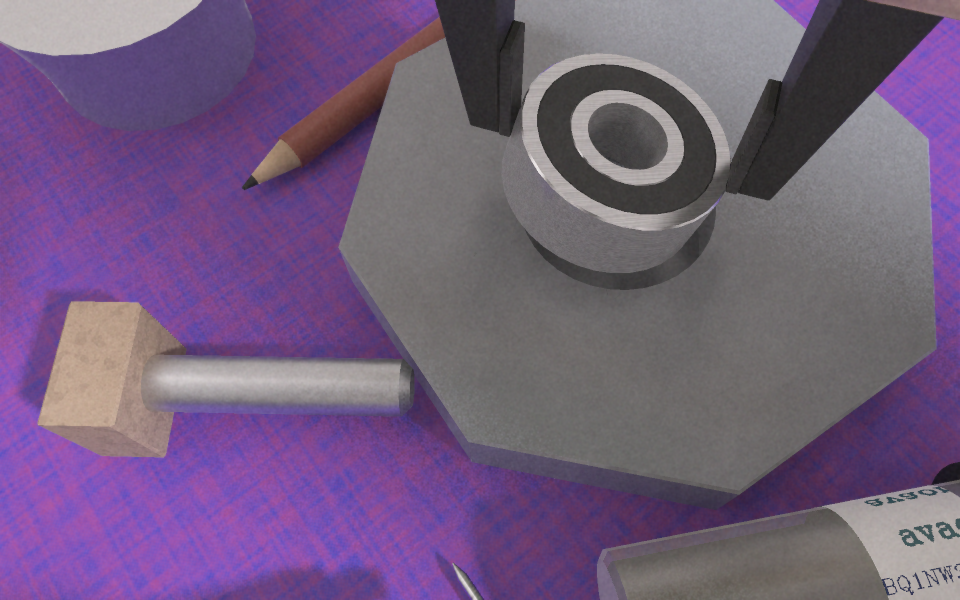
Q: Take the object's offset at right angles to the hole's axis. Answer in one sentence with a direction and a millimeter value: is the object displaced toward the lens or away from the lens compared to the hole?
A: It is displaced 1.8 mm toward the lens.
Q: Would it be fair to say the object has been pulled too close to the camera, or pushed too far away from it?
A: pulled
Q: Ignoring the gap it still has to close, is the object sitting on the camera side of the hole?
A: Yes
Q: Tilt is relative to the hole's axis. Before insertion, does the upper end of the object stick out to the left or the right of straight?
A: right
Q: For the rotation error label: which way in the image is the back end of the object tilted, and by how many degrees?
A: Right, 11.5°
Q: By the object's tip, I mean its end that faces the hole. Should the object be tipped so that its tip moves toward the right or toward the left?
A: Its tip should move toward the right.
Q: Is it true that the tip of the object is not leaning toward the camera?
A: No
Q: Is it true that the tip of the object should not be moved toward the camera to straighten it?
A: Yes
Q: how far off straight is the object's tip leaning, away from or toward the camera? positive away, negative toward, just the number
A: -6.7°
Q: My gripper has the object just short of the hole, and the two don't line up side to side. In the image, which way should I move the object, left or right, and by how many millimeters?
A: Right, 3.7 mm
